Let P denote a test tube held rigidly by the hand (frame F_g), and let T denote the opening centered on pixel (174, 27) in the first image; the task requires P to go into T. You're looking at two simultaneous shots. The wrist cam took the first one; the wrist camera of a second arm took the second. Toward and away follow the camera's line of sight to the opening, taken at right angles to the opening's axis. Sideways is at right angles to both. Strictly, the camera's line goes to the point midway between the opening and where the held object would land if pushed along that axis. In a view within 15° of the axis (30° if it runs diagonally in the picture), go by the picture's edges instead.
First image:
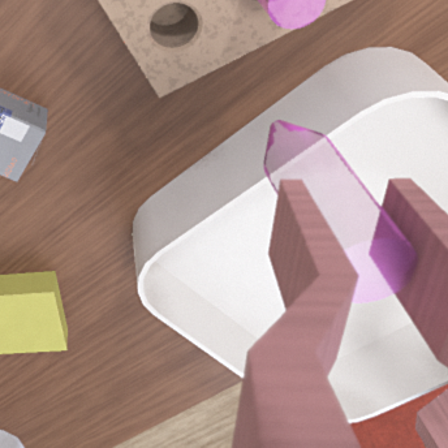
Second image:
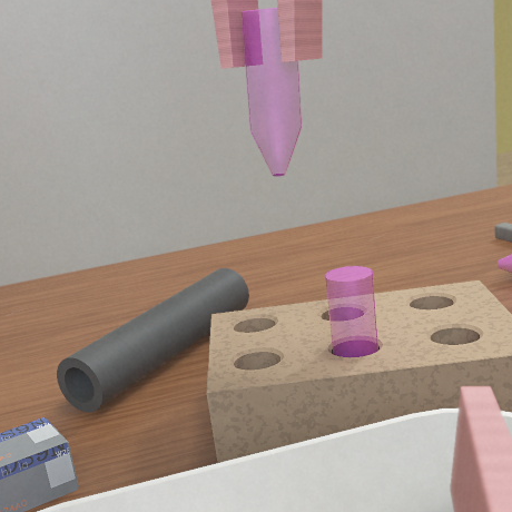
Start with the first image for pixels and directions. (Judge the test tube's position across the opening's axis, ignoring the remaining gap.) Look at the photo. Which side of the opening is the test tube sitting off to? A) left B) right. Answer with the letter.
B

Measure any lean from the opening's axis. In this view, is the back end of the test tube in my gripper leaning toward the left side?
No

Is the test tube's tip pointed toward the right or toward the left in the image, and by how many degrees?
Toward the left, 3°
